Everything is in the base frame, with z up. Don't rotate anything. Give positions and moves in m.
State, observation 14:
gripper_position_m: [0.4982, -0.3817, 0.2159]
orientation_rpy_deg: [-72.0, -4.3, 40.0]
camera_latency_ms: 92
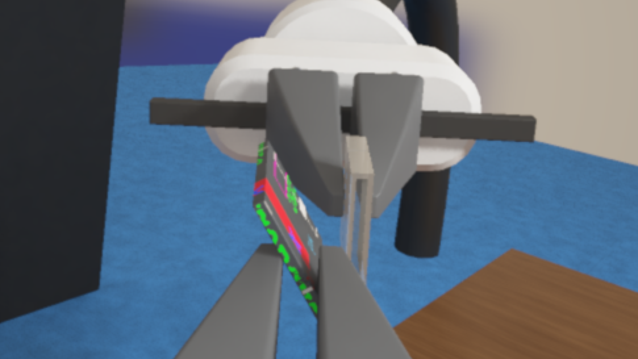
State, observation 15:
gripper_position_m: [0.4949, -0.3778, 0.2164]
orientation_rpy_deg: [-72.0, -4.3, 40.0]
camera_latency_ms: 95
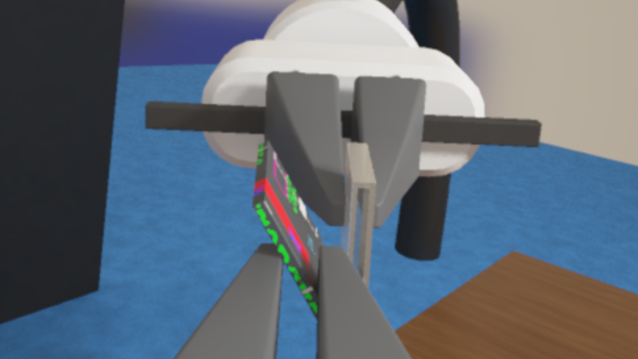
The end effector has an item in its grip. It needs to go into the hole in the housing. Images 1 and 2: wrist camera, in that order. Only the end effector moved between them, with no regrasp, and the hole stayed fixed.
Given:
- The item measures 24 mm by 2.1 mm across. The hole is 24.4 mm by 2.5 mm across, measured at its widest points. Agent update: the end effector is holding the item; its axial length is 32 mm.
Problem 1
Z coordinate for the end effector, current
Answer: 0.2164 m
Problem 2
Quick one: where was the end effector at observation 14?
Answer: [0.4982, -0.3817, 0.2159]
